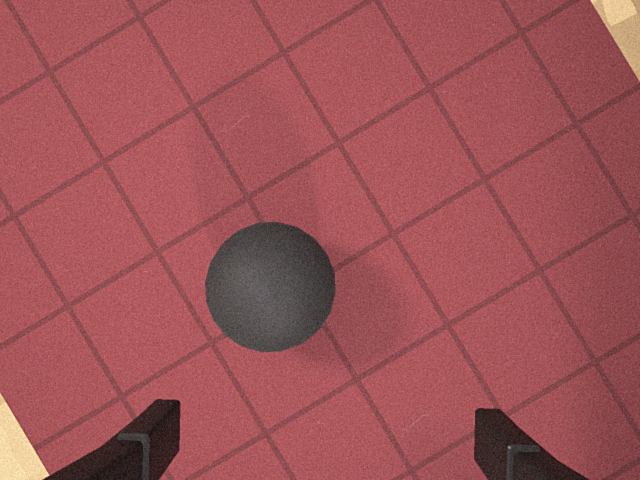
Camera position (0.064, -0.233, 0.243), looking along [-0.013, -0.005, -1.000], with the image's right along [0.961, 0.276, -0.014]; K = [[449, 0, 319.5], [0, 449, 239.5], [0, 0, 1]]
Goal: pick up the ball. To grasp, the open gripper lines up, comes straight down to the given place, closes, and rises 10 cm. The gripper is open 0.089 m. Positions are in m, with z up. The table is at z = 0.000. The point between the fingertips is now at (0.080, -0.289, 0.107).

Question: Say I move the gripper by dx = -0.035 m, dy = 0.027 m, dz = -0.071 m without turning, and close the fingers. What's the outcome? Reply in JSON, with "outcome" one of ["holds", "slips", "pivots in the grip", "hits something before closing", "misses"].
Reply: {"outcome": "holds"}
